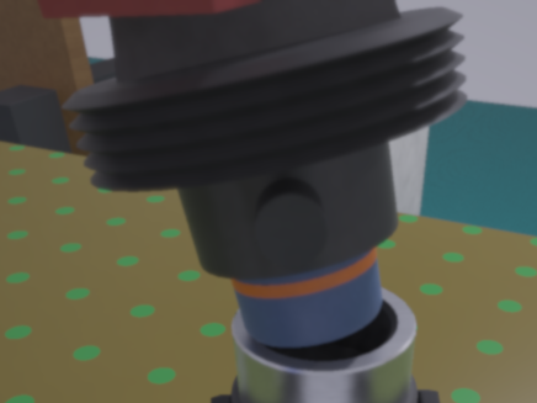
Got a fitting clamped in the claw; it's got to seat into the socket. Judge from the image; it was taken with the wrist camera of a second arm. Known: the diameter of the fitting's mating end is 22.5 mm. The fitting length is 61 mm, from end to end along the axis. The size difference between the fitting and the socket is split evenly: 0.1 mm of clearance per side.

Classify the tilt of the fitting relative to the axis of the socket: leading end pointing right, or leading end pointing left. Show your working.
Leading end at [313, 315]
30 mm back along its center line: [270, 110]
If it were straight, that would be at [310, 111]
The difference has a component of 40.3 px left
At about 7.59 px/mm, that's 40.3 / 7.59 = 5.3 mm
Its tail end leans asin(5.3 / 30) = 10° that way, so its leading end points right
So: right
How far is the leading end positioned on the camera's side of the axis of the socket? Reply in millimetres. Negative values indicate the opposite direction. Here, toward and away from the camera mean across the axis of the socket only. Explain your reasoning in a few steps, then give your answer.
Leading end at [313, 315], socket at [323, 319]
Gap along the axis ≈ 2.4 mm
Pushed straight in, it lands at [314, 327]
Its miss has a component of 8.5 px towards the camera
Scale that way ≈ 3.19 px/mm
Offset = 8.5 / 3.19 = 2.7 mm
So: 2.7
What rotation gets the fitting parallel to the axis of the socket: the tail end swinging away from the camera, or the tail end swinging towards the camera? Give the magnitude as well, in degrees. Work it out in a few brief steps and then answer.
If it were straight, the fitting would be seen about 60° from end-on
It's seen about 67° from end-on
Its tail end leans 67 - 60 = 7° away from the camera, so its leading end points towards the camera
So: towards, 7°
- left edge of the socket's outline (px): [255, 320]
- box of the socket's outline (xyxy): [256, 286, 392, 357]
